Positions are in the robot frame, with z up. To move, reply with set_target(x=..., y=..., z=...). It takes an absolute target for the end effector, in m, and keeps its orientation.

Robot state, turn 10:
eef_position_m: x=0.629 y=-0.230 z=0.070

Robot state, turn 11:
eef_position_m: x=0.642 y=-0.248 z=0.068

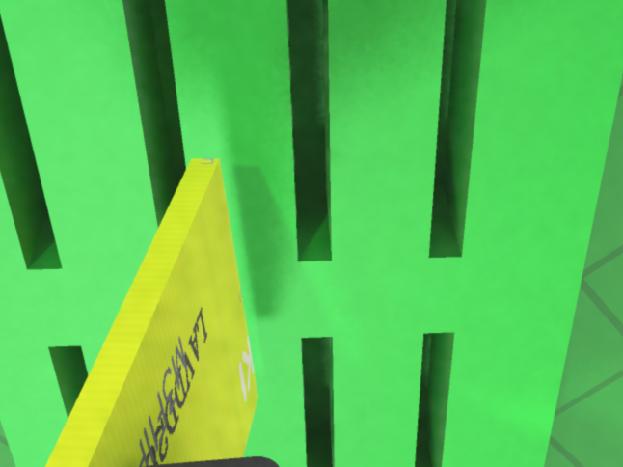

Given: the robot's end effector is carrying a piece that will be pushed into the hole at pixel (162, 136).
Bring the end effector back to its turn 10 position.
set_target(x=0.629, y=-0.230, z=0.070)
